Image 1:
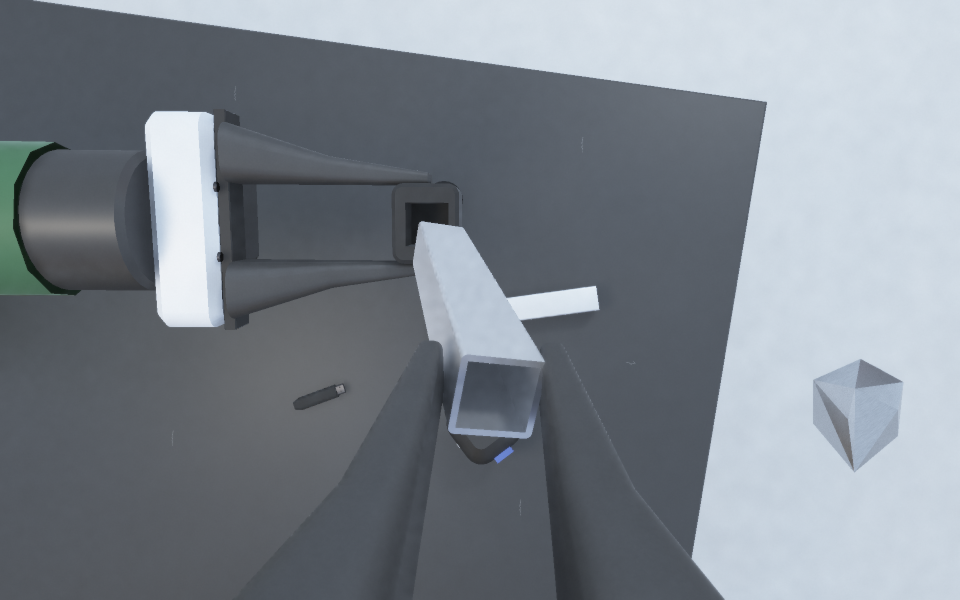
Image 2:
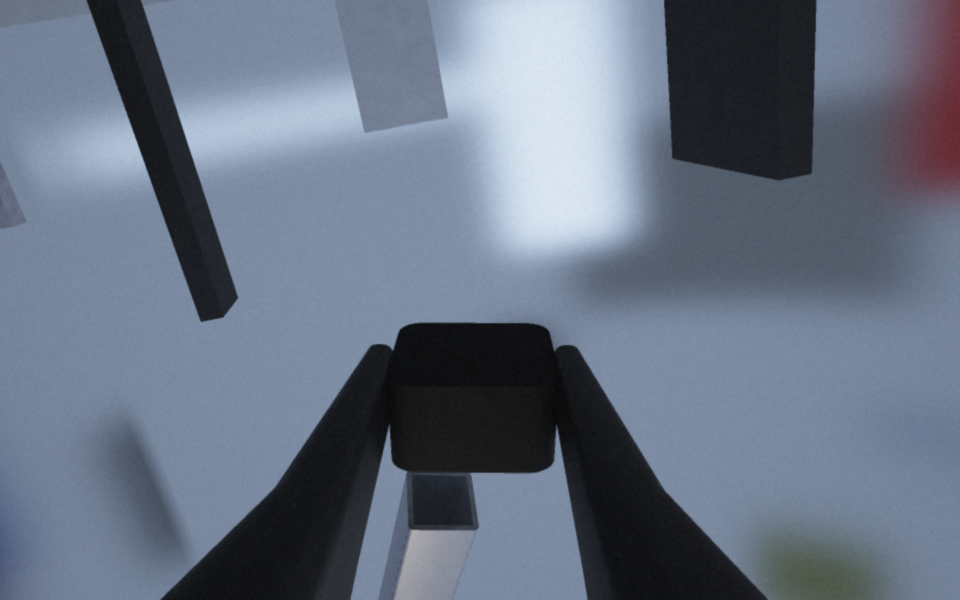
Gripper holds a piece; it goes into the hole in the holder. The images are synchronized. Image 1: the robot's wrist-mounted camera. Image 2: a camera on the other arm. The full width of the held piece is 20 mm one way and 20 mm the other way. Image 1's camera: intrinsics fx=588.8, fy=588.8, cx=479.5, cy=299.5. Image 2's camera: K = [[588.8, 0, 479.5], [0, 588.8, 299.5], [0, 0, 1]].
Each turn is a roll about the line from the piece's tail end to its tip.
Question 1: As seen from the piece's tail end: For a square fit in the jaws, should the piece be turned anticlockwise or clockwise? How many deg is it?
11° anticlockwise

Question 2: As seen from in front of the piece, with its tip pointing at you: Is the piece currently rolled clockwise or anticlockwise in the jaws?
anticlockwise

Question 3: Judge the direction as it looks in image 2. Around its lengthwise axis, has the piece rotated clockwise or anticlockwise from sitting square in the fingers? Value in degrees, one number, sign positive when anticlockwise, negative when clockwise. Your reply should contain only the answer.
11
